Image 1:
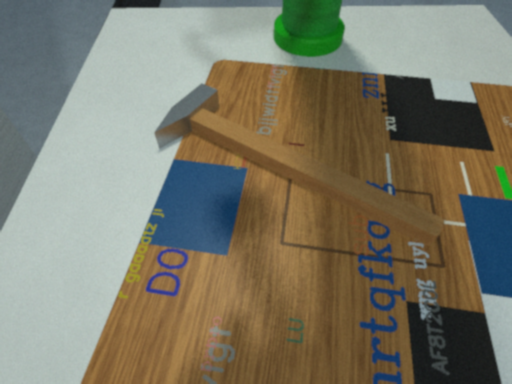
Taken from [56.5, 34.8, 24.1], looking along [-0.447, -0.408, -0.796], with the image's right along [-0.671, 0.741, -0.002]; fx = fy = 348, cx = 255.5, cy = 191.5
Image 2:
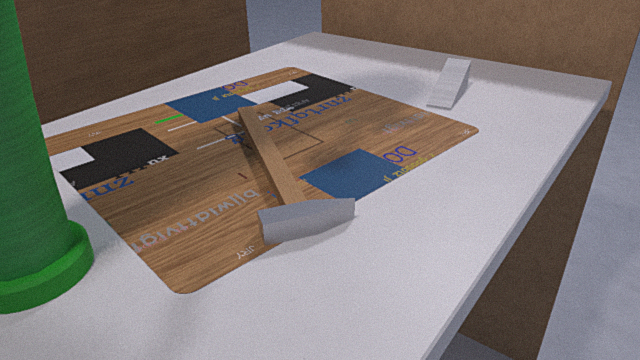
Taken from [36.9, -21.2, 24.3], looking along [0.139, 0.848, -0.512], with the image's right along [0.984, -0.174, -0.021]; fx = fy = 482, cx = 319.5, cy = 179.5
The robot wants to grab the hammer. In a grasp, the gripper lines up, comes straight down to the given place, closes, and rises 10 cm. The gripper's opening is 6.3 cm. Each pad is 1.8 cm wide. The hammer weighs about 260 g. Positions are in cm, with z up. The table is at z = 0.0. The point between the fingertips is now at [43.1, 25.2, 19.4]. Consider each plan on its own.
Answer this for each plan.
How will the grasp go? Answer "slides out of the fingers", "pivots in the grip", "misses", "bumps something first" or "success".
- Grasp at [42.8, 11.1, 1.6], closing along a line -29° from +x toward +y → bumps something first
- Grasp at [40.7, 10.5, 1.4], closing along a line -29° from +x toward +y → bumps something first
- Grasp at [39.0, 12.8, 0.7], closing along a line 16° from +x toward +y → success
